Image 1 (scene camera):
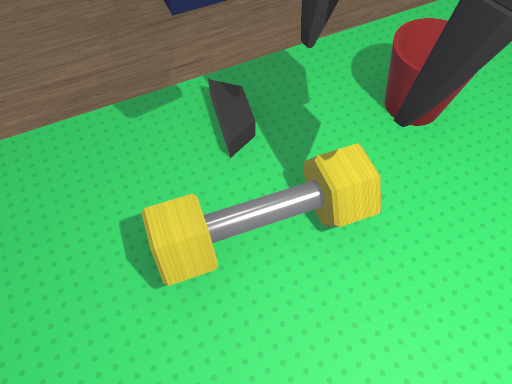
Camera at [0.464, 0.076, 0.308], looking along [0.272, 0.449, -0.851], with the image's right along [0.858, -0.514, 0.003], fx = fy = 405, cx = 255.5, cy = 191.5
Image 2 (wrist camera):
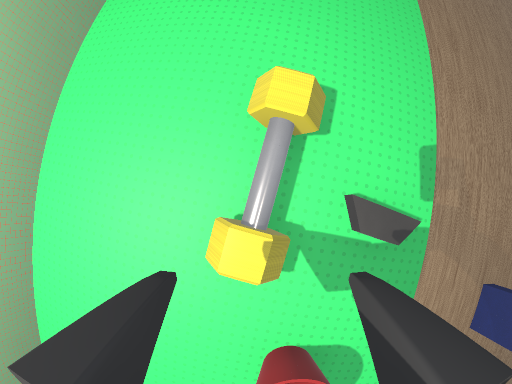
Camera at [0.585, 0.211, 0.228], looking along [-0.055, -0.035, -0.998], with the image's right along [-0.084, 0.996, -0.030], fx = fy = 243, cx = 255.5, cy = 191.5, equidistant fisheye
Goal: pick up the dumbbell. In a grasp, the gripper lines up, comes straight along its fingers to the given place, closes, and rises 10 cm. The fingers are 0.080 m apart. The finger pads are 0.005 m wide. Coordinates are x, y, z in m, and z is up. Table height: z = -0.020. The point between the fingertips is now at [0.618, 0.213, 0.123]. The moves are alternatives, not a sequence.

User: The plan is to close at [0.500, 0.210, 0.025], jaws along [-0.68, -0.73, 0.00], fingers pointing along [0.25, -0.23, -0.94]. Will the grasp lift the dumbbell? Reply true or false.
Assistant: false

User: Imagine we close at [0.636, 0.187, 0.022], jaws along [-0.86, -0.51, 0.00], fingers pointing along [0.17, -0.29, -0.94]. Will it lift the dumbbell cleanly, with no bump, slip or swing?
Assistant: No

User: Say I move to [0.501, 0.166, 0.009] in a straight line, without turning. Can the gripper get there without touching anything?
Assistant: No

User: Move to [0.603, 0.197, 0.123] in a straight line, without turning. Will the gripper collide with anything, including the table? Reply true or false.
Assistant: false

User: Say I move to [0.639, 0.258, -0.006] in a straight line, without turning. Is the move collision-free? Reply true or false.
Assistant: false
